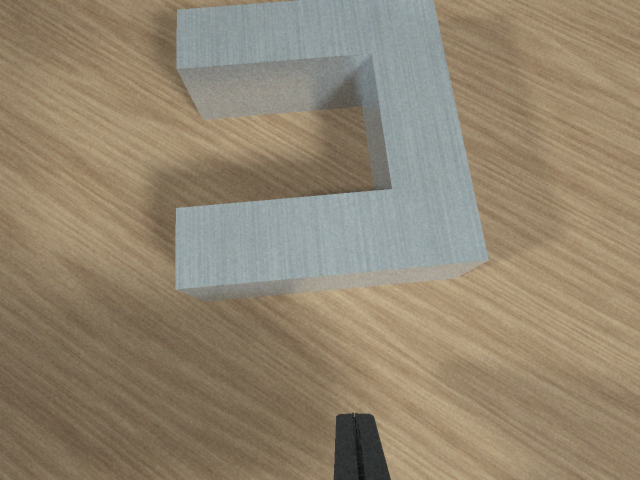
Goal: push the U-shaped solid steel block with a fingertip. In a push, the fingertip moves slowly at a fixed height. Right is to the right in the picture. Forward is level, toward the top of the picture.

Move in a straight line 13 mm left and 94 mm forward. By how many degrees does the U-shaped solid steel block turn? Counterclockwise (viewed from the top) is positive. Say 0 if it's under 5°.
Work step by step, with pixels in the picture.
The push goes from (354, 418) to (314, 144).
In the picture, it goes mostly up.
The center of mass is at (337, 144). Projected to the push's height, it's at (339, 129).
The push's line passes left of the center of mass.
Pushing up, left of the center of mass, turns it clockwise.
Answer: -9

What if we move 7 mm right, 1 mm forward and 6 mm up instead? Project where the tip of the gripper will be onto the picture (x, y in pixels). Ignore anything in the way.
(379, 417)
